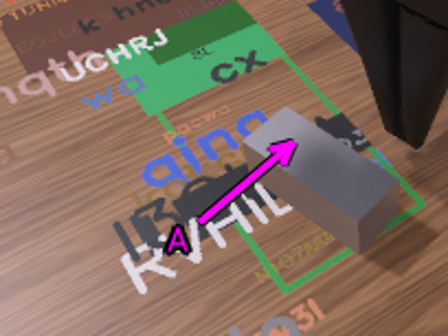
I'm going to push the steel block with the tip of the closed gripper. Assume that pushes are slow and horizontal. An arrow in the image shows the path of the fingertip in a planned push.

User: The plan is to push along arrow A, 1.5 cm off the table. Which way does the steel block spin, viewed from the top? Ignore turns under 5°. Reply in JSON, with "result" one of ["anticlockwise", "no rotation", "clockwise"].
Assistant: {"result": "clockwise"}
